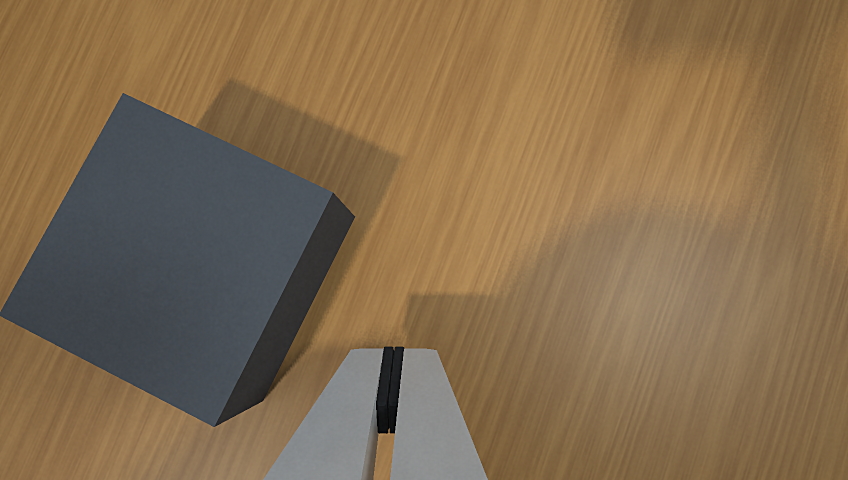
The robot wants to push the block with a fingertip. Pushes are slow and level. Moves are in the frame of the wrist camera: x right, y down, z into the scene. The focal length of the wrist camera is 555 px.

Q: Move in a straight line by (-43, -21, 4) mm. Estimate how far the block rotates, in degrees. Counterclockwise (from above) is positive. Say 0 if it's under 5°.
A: 0

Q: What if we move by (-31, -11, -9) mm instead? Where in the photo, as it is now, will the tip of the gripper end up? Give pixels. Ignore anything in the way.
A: (246, 316)

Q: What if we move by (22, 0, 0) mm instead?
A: (491, 360)

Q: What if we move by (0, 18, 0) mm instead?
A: (394, 436)
